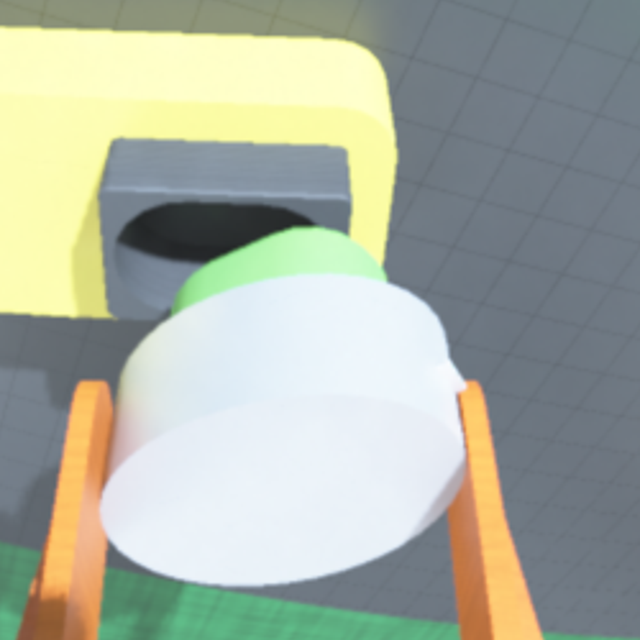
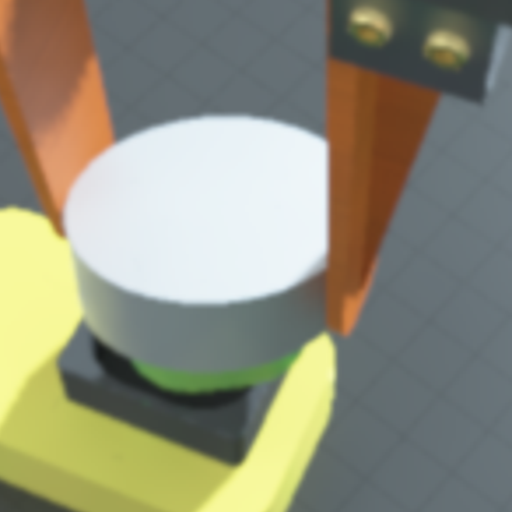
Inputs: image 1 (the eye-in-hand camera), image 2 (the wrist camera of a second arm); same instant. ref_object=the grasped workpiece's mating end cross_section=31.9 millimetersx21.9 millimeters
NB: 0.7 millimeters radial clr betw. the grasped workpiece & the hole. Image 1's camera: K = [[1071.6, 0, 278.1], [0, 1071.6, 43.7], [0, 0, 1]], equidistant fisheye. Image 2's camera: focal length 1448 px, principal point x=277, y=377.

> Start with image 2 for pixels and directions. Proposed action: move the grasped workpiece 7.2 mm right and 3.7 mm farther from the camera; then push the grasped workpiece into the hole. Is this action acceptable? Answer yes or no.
No. That move goes the wrong way. Tilt the grasped workpiece's back end 2.5° closer to the camera, pivoting on its leading end. Roll it 31.9° clockwise, as seen from its back end. Shift the grasped workpiece 7.2 mm left and 3.7 mm farther from the camera. Then slide it straight in.

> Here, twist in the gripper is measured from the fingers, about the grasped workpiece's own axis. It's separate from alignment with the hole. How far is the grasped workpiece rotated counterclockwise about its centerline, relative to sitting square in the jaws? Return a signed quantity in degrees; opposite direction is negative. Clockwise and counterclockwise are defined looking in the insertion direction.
29.5
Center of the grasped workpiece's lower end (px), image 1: x=278, y=298
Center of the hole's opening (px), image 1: x=224, y=262
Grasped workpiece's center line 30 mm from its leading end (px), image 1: x=278, y=457
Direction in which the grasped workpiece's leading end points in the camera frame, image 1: [0.00, -0.47, 0.88]
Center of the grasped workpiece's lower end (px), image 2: x=218, y=335
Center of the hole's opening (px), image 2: x=177, y=341
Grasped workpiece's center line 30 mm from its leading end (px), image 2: x=216, y=233
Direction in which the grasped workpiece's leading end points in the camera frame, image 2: [-0.03, 0.50, 0.86]
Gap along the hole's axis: 7.4 mm
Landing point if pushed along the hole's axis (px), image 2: x=219, y=356
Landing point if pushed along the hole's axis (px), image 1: x=278, y=263

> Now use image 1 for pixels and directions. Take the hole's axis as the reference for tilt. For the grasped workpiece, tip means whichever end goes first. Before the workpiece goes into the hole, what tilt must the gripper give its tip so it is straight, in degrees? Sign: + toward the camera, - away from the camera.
+2.9°

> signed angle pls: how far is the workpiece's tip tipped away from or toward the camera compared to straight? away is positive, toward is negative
+2.9°
